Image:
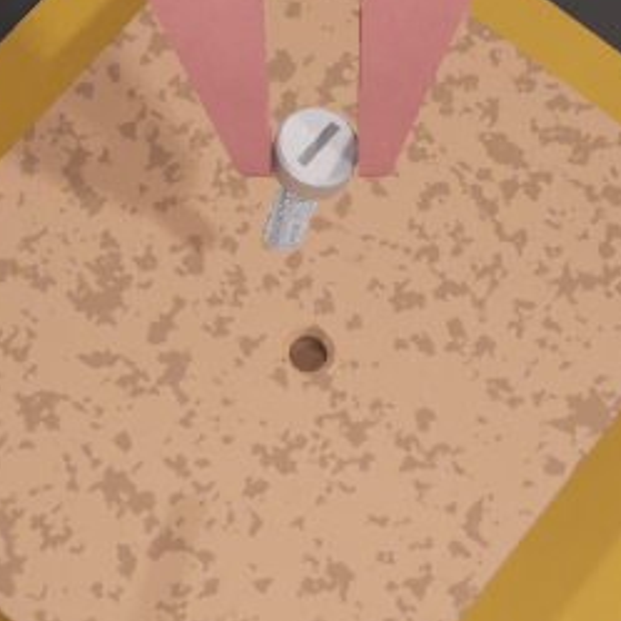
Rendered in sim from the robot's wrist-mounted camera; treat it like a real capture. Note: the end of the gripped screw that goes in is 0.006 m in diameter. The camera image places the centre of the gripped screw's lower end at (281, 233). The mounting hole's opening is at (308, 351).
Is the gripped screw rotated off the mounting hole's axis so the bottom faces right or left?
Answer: left

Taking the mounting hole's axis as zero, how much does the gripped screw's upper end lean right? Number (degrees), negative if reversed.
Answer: 9

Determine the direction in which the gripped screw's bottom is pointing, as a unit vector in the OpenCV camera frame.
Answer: [-0.22, 0.18, 0.96]

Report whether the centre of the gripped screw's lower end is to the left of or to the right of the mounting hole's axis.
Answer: left

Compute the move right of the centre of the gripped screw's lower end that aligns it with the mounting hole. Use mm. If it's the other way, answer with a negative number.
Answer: 5.8

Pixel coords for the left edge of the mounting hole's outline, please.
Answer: (288, 349)

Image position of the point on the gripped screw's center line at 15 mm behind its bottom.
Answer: (300, 188)

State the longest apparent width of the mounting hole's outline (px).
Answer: 39 px

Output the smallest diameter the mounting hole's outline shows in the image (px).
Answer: 37 px

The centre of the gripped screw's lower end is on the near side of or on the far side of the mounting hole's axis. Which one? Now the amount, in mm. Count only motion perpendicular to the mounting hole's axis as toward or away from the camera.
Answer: far side, 10.1 mm

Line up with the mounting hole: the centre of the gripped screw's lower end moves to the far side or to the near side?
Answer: near side

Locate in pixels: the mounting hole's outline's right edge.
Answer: (327, 353)

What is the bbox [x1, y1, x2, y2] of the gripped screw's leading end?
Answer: [262, 215, 300, 251]
